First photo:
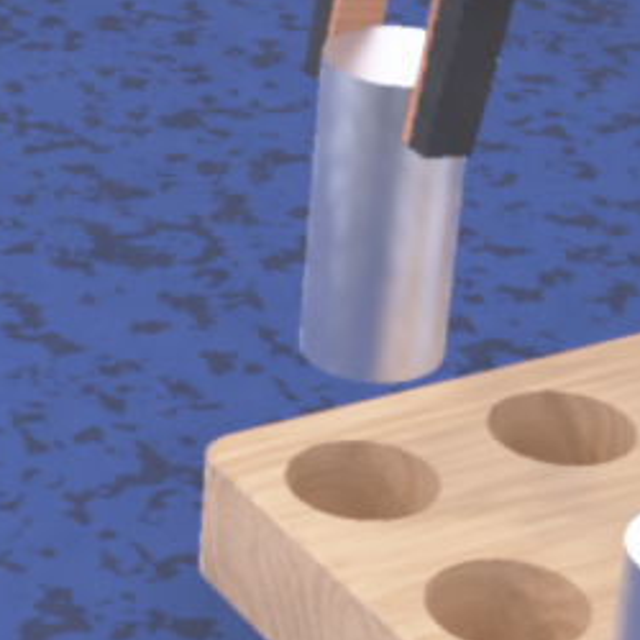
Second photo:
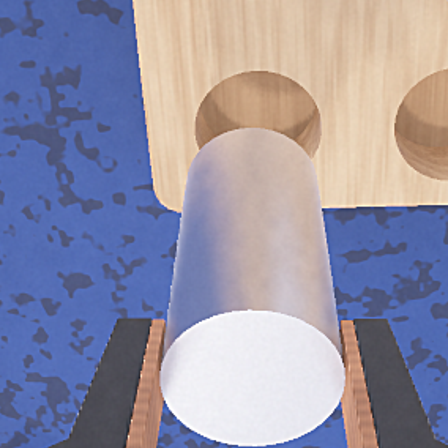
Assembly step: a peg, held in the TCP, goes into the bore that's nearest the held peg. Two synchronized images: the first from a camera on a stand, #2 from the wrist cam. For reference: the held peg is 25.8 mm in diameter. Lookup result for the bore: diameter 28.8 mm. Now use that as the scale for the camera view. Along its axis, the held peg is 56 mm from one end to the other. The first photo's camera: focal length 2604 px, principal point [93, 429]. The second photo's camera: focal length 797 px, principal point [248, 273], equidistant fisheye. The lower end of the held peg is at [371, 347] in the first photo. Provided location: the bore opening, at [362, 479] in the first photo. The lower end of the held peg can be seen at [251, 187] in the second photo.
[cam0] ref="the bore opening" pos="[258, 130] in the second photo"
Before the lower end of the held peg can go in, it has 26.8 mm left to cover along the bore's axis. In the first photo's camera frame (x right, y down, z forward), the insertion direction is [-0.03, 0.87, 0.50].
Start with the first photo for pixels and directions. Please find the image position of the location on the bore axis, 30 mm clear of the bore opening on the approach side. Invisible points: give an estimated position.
[376, 335]

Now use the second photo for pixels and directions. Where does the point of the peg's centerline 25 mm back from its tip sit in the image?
[252, 259]

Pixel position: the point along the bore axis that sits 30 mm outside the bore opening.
[258, 195]

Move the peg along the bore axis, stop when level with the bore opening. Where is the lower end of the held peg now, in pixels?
[252, 130]

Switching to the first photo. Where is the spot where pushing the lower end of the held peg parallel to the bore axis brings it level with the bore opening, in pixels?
[358, 476]

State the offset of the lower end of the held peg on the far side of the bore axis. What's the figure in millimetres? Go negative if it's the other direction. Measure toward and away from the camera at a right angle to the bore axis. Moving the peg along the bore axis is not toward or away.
1.1

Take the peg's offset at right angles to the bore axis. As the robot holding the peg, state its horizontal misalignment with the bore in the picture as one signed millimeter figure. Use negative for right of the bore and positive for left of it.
+0.7 mm

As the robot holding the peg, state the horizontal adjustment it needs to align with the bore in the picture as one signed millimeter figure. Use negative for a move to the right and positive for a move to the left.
-0.7 mm

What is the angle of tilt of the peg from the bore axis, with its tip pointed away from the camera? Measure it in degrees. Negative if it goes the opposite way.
0
